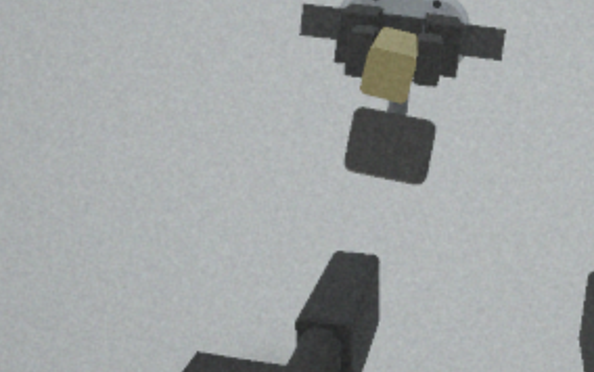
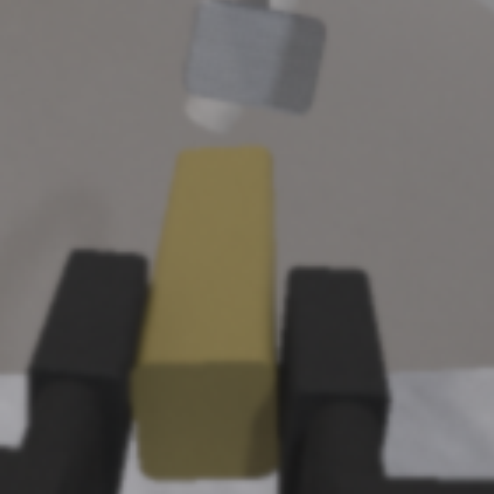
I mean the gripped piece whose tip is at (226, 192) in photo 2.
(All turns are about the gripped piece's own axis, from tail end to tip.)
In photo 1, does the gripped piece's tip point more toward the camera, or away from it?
toward
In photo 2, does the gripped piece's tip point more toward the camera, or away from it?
away
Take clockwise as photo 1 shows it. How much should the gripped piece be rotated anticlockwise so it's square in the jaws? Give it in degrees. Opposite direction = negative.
+7
